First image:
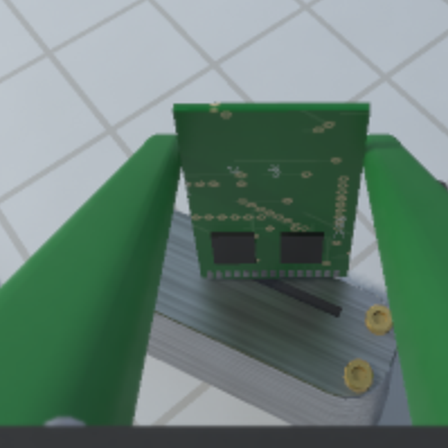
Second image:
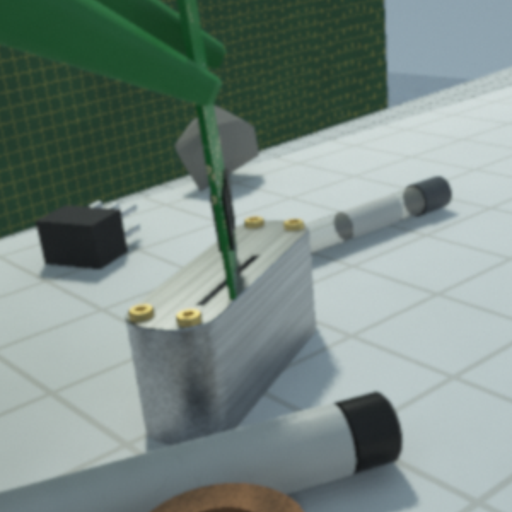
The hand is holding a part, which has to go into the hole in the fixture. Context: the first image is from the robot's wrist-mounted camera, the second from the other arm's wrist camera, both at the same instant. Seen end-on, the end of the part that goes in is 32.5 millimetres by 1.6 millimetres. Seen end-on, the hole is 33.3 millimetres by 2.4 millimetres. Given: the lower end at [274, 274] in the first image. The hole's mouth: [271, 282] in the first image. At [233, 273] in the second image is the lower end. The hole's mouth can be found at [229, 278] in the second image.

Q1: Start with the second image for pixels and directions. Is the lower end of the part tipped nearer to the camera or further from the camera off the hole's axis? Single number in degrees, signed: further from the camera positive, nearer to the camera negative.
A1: 0.6

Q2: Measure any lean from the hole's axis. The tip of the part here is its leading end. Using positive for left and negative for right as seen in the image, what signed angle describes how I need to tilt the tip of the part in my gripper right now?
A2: 2.7°

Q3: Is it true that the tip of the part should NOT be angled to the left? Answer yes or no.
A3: no

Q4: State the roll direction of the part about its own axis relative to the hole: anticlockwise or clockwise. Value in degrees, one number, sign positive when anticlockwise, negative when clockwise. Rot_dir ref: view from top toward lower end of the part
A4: 24.6

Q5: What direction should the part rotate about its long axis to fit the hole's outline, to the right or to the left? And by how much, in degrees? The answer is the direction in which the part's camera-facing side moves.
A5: 24.6° left
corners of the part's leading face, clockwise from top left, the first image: [201, 271], [346, 270], [347, 277], [201, 278]
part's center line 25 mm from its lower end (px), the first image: [273, 224]
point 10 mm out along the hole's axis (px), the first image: [270, 262]
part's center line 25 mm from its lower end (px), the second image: [217, 177]
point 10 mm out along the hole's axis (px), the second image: [225, 241]
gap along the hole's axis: 2 mm
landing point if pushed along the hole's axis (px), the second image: [234, 279]
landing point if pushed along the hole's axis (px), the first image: [274, 277]

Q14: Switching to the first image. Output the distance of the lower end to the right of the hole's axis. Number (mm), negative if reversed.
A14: 1
